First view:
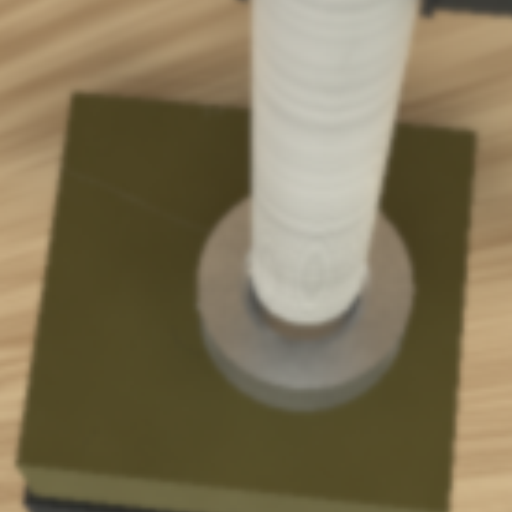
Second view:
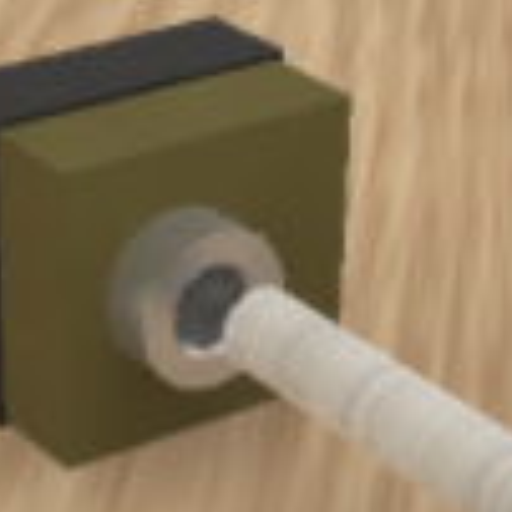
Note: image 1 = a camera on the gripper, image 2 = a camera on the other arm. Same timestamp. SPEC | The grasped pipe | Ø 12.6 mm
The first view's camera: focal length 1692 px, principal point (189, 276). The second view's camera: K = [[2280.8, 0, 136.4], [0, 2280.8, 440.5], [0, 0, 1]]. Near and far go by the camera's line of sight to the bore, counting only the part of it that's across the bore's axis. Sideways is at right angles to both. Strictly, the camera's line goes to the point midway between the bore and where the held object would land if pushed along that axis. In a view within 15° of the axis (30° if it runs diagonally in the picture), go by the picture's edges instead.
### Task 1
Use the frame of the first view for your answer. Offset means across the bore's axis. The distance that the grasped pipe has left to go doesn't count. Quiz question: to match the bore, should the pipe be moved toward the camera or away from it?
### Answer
Away from it
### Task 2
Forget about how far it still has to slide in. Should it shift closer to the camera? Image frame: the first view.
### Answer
No
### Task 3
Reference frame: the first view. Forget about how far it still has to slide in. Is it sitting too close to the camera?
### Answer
Yes
